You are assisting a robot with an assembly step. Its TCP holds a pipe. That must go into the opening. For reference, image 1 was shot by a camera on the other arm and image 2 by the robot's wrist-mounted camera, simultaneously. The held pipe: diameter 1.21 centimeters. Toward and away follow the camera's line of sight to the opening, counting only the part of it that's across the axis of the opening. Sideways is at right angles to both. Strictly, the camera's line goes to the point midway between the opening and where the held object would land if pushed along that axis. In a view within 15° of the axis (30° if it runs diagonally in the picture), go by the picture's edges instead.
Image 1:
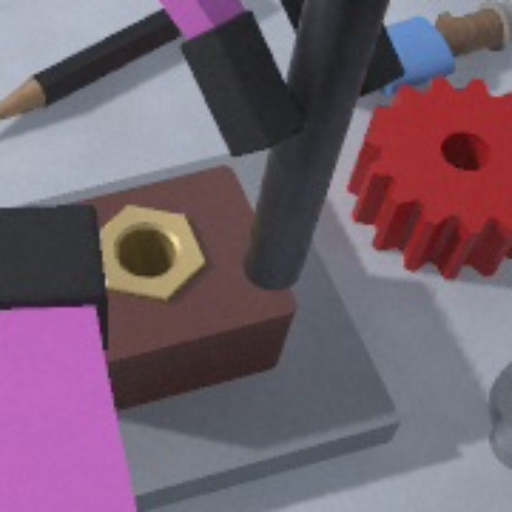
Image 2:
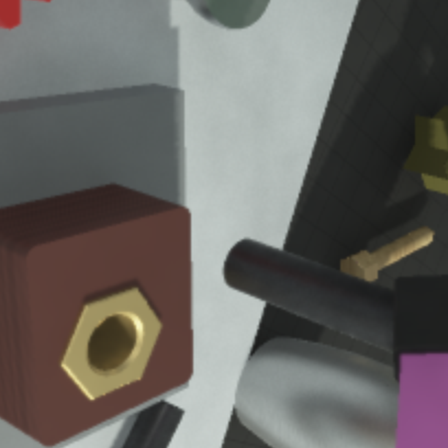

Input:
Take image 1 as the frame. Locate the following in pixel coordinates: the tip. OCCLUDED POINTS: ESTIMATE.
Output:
(272, 265)
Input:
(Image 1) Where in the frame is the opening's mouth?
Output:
(147, 250)
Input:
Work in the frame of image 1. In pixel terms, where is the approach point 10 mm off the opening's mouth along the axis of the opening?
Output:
(150, 225)
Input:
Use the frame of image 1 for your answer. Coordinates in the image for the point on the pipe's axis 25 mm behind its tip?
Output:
(291, 198)
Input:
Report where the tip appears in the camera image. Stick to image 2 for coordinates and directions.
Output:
(242, 263)
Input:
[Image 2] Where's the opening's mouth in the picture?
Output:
(115, 343)
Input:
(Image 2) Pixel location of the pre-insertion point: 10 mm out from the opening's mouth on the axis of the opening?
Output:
(144, 357)
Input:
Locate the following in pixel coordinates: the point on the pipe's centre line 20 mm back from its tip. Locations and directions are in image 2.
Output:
(310, 289)
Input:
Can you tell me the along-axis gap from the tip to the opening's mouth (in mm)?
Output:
18
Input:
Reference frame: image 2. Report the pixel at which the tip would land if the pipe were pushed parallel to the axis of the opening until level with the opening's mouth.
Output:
(189, 244)
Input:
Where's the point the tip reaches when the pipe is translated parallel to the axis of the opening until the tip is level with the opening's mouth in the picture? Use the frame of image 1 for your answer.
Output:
(259, 309)
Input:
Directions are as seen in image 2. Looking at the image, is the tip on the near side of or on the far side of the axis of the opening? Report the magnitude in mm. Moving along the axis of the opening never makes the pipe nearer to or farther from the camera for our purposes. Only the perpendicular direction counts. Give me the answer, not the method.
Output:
7 mm to the far side
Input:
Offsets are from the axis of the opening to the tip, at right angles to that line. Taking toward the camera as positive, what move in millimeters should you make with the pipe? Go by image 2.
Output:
7 mm
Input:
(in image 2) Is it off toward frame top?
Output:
Yes
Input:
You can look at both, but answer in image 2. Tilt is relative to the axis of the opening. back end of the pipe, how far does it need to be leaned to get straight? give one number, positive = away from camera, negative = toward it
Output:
-3°
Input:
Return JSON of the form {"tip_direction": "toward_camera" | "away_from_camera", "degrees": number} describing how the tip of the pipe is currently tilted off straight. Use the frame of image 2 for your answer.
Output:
{"tip_direction": "toward_camera", "degrees": 3}
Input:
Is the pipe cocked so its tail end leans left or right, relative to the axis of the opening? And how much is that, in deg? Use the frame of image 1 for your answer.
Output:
1° left
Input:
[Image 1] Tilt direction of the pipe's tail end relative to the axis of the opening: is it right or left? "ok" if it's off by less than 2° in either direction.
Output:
ok
